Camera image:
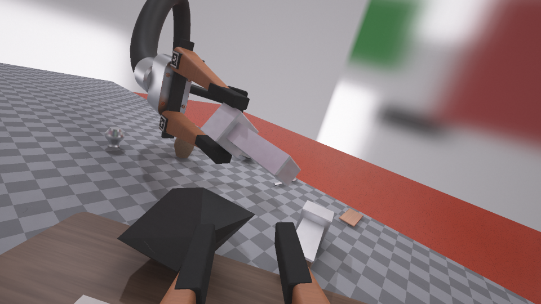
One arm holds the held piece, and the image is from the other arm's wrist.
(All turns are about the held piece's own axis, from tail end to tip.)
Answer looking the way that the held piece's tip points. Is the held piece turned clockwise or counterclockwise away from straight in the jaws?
counterclockwise

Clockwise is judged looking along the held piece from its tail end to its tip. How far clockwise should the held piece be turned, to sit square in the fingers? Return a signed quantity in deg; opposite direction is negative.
+31

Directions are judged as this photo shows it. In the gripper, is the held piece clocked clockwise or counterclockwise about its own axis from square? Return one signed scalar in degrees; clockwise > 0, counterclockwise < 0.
+31
